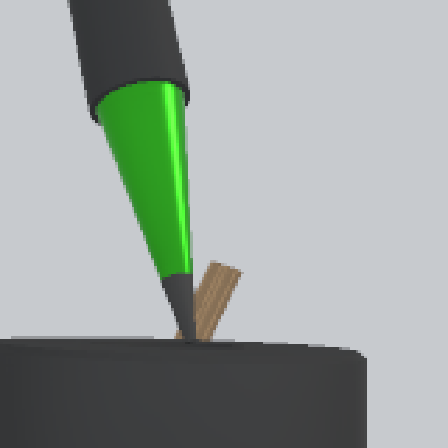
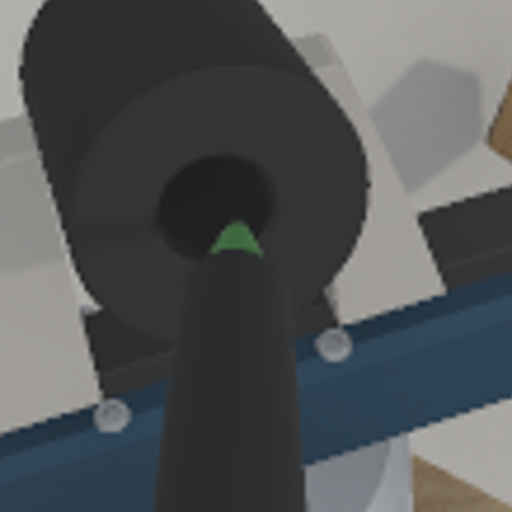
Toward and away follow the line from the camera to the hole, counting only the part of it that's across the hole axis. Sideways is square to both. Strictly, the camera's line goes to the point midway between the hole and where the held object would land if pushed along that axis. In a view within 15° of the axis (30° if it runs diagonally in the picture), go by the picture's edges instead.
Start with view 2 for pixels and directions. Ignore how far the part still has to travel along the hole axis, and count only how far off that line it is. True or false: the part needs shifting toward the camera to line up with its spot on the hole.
True
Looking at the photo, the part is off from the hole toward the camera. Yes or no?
No
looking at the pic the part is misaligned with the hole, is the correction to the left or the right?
to the left
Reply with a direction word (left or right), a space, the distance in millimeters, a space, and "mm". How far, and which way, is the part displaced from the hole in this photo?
right 1.8 mm
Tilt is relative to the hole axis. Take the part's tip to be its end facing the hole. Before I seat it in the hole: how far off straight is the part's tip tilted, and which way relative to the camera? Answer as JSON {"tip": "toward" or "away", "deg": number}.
{"tip": "away", "deg": 17.4}
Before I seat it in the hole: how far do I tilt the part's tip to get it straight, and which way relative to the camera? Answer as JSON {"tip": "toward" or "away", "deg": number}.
{"tip": "toward", "deg": 17.4}
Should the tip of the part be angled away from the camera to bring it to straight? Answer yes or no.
no
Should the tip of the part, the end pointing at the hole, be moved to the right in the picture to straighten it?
No
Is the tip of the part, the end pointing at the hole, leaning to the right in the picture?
Yes
